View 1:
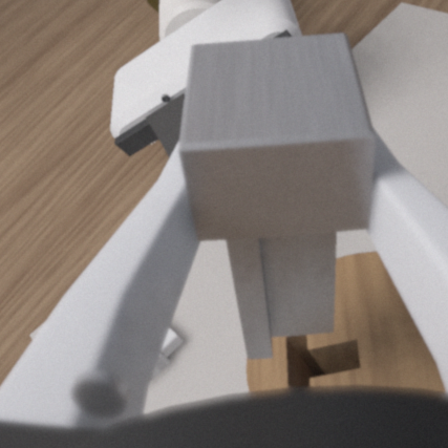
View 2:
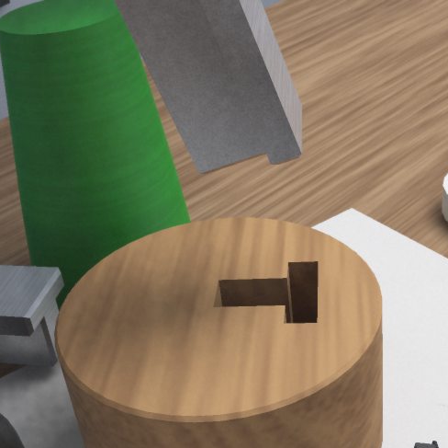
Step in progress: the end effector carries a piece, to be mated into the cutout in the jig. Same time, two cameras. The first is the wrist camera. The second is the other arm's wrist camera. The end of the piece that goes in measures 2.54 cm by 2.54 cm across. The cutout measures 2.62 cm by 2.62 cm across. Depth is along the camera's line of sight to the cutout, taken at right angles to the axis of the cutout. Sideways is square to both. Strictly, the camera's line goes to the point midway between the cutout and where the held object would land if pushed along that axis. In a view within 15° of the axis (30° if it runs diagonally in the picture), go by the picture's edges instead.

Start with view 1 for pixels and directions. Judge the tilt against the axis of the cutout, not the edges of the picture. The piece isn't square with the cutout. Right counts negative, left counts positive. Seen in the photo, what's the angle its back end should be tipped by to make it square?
15.4°
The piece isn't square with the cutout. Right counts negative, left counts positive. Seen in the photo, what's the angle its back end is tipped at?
-15.4°
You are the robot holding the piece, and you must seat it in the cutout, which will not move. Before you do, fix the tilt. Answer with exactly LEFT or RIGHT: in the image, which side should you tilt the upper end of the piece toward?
LEFT
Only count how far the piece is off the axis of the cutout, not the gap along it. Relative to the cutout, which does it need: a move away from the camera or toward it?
away
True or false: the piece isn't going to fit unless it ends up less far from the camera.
False
